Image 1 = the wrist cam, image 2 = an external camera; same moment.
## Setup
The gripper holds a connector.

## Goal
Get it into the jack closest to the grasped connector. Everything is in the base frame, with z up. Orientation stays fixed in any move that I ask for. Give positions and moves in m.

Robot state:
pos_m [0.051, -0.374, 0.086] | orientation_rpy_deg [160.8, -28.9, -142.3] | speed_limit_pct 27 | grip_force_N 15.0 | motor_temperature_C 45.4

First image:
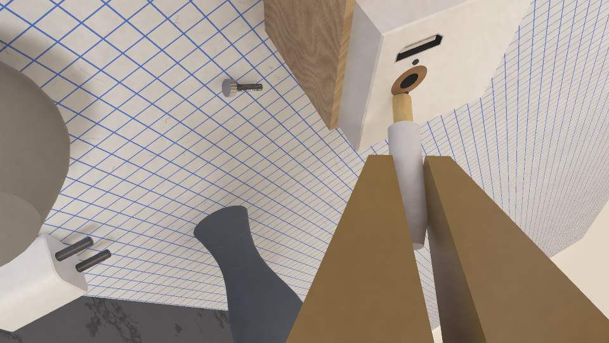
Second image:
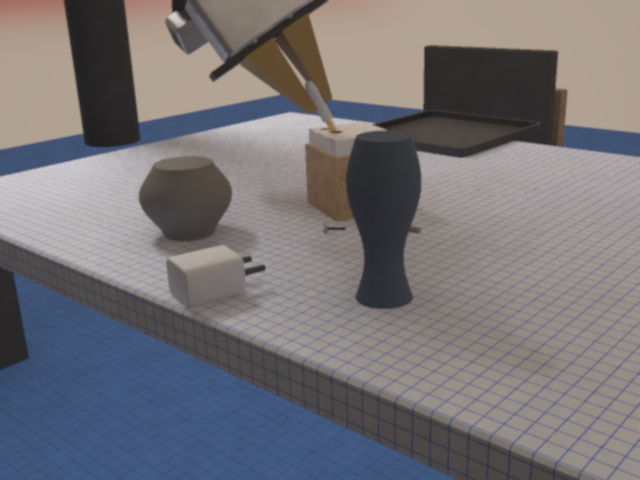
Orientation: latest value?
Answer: [160.8, -28.9, -142.3]
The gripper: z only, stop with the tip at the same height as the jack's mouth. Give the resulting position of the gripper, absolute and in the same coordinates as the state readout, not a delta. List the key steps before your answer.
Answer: Now at [0.051, -0.374, 0.086]
Move by [0.000, 0.000, -0.002]
x: 0.051 + 0.000 = 0.051
y: -0.374 + 0.000 = -0.374
z: 0.086 - 0.002 = 0.084
Answer: [0.051, -0.374, 0.084]
